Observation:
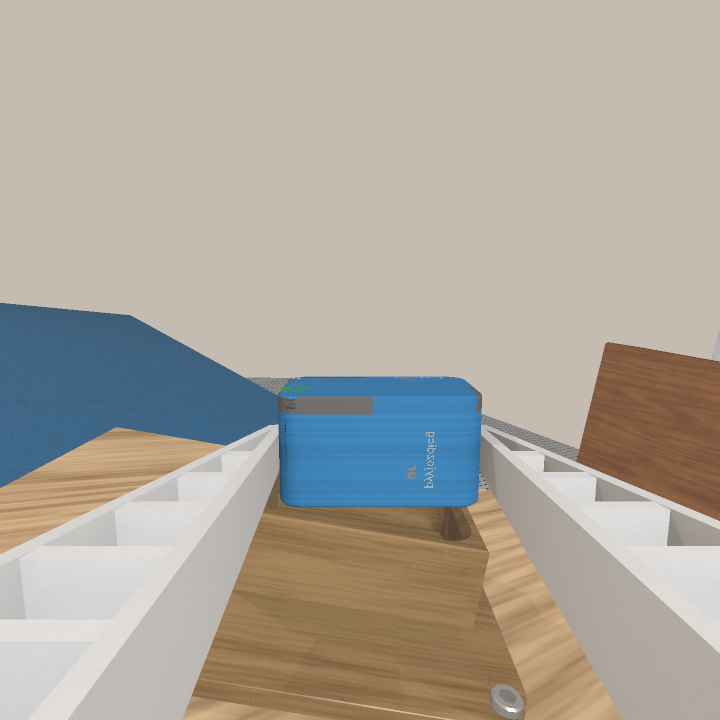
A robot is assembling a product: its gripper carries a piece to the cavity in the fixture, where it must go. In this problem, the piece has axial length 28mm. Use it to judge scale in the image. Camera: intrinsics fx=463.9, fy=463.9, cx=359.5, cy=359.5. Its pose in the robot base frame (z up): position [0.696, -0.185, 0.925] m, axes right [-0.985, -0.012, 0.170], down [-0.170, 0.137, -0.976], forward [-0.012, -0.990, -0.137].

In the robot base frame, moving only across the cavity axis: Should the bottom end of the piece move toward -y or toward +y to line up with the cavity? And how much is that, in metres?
-y, 0.0005 m

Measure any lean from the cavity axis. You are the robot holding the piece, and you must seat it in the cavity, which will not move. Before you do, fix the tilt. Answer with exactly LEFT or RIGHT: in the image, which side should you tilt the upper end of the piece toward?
RIGHT

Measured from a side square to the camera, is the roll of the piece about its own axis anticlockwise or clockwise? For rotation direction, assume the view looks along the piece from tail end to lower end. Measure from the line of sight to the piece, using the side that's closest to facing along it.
Anticlockwise

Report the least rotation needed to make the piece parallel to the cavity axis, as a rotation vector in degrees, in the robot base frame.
[0, -10, 0]

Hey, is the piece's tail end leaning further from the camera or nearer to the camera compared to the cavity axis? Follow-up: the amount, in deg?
Nearer, 1 degree

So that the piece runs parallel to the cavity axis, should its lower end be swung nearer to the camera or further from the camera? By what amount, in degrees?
Nearer, 1 degree

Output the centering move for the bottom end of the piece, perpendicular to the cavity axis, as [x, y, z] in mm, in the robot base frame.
[2.7, -0.5, 0.0]

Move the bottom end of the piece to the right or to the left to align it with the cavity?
Left

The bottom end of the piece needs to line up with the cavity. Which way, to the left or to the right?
Left
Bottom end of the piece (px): [377, 484]
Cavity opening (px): [365, 497]
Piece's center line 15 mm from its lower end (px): [378, 431]
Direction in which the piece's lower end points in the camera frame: [0.00, 0.99, 0.14]
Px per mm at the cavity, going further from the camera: 1.5
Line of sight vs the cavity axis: 66 degrees
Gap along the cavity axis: 0.0044 m
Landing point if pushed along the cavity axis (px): [374, 499]
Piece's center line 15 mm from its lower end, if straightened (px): [387, 432]
